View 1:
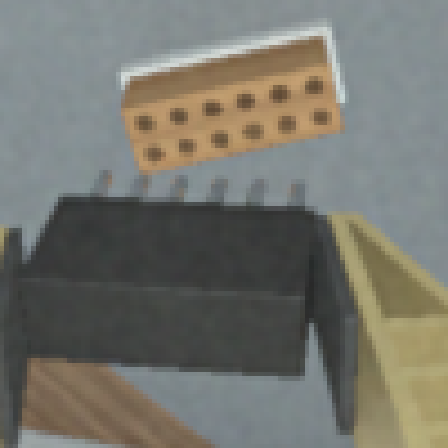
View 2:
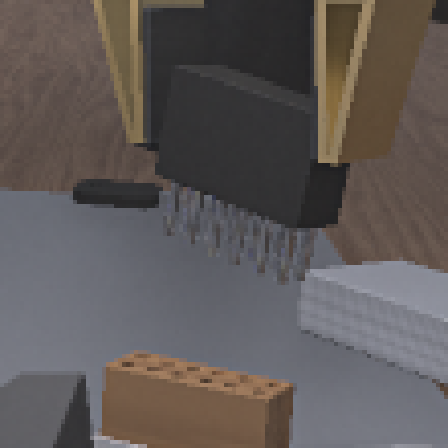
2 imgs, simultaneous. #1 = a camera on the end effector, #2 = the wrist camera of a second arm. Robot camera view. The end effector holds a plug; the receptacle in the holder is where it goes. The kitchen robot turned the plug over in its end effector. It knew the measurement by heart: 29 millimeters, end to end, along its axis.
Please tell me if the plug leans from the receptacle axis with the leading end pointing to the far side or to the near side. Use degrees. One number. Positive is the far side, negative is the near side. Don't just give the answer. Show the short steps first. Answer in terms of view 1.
Leading end at (201, 199)
20 mm back along its center line: (174, 283)
If it were straight, that would be at (196, 279)
The difference has a component of 6.2 px to the far side
At about 7.35 px/mm, that's 6.2 / 7.35 = 0.8 mm
Its tail end leans asin(0.8 / 20) = 2° that way, so its leading end points to the near side
So: -2

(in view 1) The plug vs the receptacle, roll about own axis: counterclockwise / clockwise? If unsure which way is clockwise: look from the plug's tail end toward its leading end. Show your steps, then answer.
Across its leading end, its midline runs from (106, 194) to (298, 204)
Matched to the receptacle, that would run from (110, 213) to (295, 184)
So it's rolled about 13° clockwise
So: clockwise

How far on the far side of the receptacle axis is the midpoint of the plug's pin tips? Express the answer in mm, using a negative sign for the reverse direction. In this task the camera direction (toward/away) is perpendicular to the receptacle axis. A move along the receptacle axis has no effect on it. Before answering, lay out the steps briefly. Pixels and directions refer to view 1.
View 1: leading end at (201, 199), receptacle at (232, 121)
View 2: leading end at (232, 256), receptacle at (199, 373)
Let g be the gap along the axis, d the offset away from view 1's camera, and s the offset to the right in view 1
s ≈ -4.0 mm
In view 1 it looks 10.2 mm out along the axis: 0.4 g + 0.92 d + 0.03 s = 10.2
In view 2 it looks 20.1 mm out along the axis: 0.96 g + 0.21 d + 0.19 s = 20.1
Solving: g = 21.3 mm, d = 2.0 mm
So: 2.0

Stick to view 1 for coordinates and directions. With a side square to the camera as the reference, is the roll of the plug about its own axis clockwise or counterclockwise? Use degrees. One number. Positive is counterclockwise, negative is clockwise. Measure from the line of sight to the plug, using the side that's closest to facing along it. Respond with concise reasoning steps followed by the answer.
Across its leading end, its midline runs from (106, 194) to (298, 204)
Square to the camera, that would run from (108, 169) to (293, 228)
So it's rolled about 17° counterclockwise
So: 17

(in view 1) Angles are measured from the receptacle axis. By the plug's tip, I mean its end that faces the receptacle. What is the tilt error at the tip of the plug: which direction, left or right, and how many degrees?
Right, 7°

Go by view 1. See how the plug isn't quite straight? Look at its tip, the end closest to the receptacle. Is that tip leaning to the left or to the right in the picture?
Right
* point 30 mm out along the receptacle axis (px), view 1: (232, 219)
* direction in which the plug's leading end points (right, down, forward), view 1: [0.09, -0.45, 0.89]
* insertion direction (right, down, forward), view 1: [-0.04, -0.42, 0.91]
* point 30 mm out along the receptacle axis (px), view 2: (211, 203)
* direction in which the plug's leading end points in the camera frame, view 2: [-0.21, 0.95, 0.24]
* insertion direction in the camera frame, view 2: [-0.09, 0.98, 0.20]
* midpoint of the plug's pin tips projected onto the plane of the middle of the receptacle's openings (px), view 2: (223, 377)
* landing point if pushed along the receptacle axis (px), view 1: (205, 132)
